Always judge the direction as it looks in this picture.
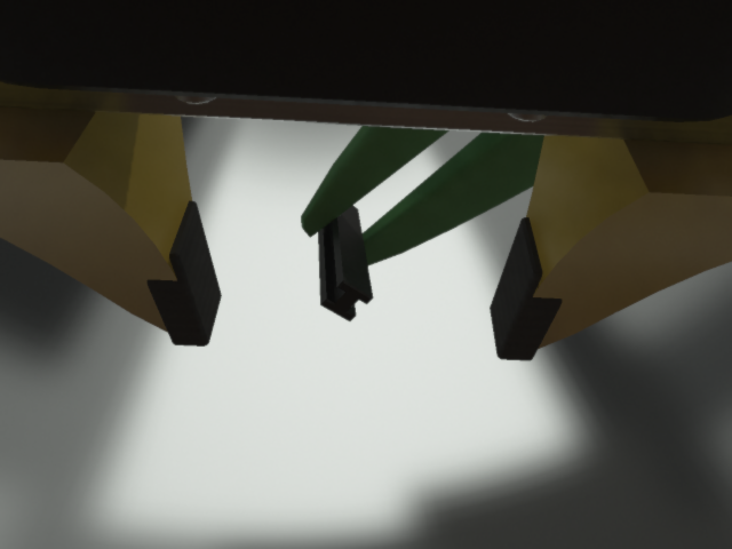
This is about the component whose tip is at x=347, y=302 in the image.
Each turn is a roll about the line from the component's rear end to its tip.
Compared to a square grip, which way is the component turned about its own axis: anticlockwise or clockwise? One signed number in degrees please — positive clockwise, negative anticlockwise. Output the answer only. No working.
-17
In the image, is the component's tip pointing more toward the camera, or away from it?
toward
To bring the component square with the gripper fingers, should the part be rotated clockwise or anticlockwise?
clockwise
